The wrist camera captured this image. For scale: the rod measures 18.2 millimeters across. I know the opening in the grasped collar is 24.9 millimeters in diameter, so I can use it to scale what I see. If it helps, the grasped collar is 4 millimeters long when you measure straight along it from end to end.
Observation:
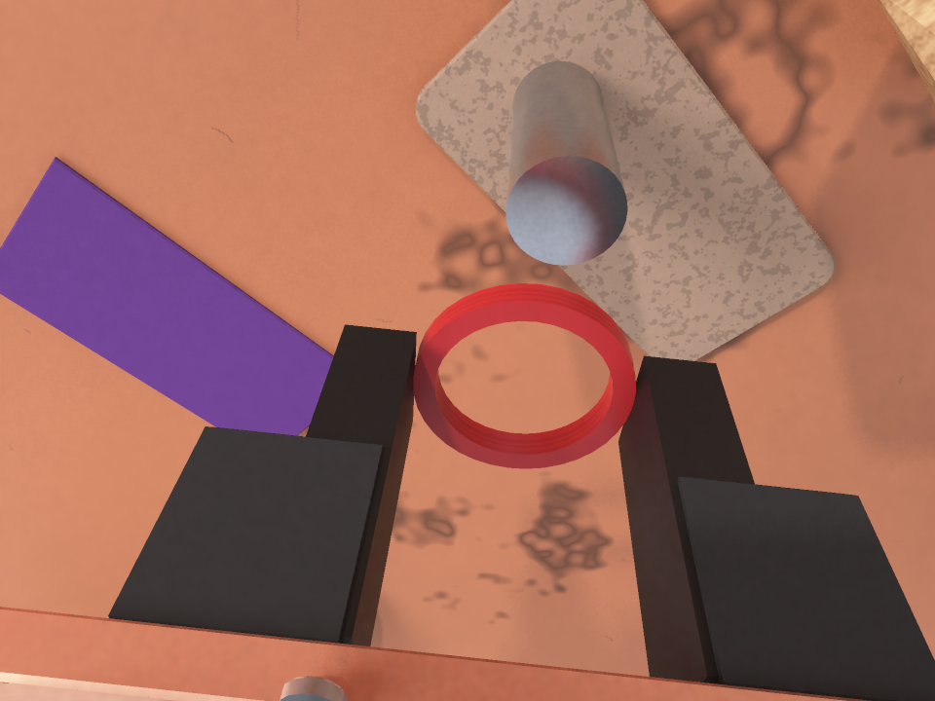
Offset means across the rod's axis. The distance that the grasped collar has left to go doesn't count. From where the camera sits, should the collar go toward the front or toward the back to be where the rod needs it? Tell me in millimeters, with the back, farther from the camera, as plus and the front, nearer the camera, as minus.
-16 mm
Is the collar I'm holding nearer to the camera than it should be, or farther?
It's farther than it should be.
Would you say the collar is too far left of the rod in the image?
Yes
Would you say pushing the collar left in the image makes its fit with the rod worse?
Yes
